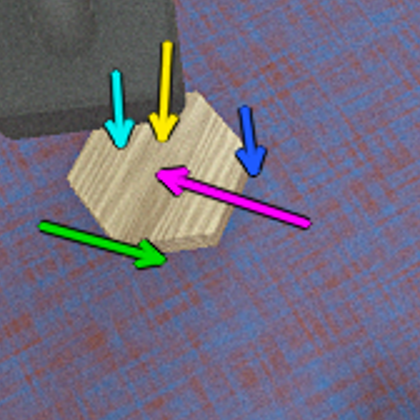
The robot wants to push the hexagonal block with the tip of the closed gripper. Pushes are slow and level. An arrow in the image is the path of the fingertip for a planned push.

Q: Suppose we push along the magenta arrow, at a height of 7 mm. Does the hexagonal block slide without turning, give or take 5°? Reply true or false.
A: true
